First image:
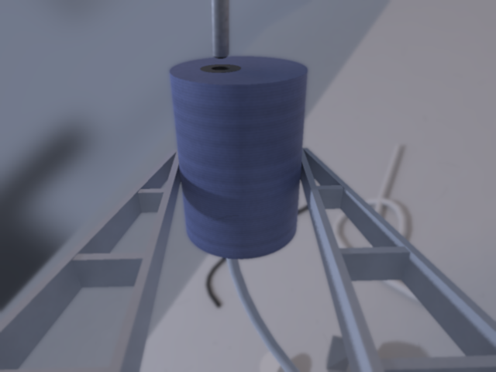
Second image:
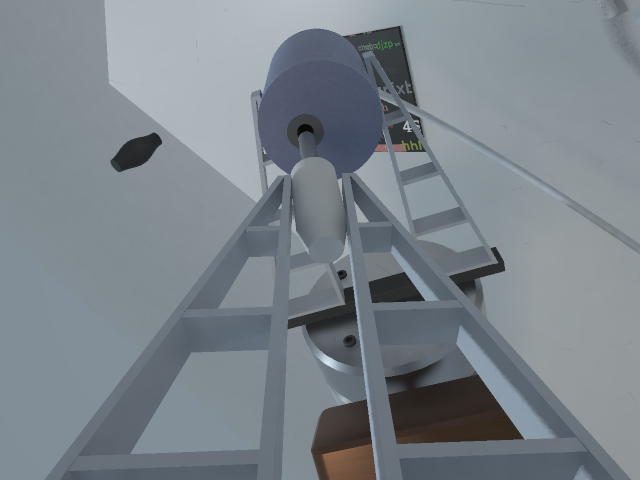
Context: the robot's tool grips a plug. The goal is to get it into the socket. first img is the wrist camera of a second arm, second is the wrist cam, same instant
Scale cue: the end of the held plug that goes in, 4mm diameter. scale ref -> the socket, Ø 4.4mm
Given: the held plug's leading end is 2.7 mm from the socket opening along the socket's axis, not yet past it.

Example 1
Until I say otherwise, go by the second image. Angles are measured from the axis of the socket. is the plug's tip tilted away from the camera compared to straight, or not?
no

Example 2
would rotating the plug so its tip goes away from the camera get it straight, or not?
yes

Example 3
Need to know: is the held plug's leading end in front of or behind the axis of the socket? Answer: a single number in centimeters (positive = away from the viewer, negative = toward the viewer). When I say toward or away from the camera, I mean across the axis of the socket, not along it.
+0.05
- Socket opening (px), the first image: (220, 68)
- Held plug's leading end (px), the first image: (220, 56)
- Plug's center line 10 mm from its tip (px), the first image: (219, 8)
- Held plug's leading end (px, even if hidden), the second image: (306, 137)
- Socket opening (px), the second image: (305, 132)
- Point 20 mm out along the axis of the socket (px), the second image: (305, 164)
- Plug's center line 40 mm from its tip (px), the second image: (324, 240)
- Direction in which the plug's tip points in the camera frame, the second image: [-0.11, -0.65, 0.76]
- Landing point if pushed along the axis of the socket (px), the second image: (306, 133)
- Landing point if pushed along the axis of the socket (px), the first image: (220, 68)
